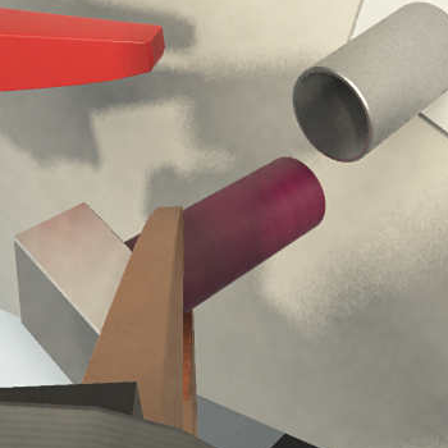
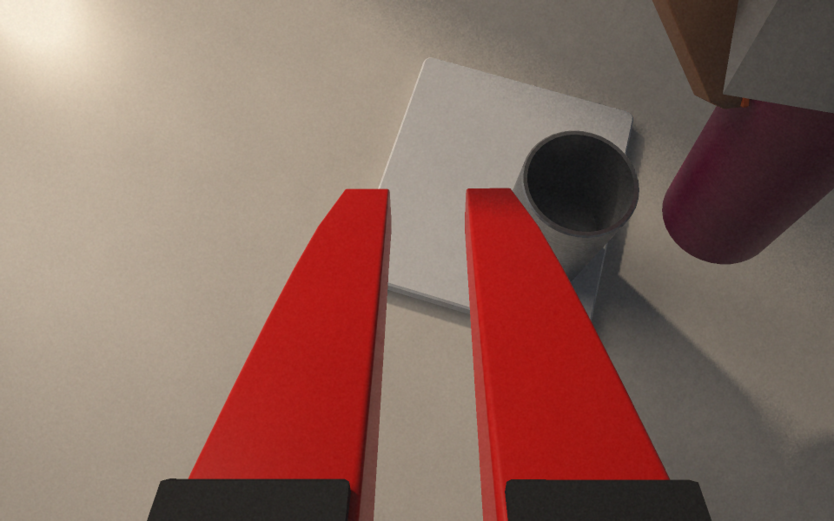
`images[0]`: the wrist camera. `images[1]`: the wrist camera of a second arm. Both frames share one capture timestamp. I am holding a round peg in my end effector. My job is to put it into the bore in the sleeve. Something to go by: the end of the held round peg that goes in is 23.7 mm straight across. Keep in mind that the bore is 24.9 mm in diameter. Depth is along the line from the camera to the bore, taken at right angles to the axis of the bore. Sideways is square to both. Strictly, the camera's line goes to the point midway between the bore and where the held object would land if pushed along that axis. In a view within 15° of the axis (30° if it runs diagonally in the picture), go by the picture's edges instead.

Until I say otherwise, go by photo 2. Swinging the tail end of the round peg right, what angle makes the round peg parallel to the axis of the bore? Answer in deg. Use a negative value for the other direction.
+6.8
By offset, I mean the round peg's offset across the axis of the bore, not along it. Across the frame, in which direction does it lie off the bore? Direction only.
right
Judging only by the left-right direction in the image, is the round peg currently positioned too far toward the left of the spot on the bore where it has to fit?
No
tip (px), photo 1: (294, 194)
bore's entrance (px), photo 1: (330, 117)
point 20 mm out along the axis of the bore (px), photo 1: (279, 153)
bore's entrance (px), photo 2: (580, 181)
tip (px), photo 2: (718, 213)
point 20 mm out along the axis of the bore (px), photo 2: (609, 137)
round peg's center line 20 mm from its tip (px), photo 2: (753, 170)
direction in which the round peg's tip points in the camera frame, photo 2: [0.11, 0.34, 0.93]
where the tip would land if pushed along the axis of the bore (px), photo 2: (708, 221)
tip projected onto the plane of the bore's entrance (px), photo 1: (304, 186)
